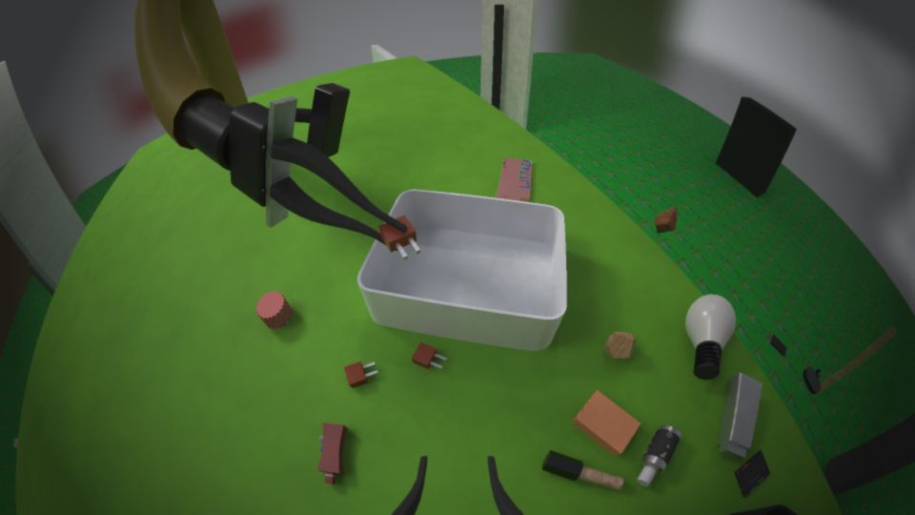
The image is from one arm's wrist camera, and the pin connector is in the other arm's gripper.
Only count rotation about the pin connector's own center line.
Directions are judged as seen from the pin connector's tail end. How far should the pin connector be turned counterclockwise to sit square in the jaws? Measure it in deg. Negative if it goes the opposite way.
20.6

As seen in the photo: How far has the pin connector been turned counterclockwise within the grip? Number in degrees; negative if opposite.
20.6
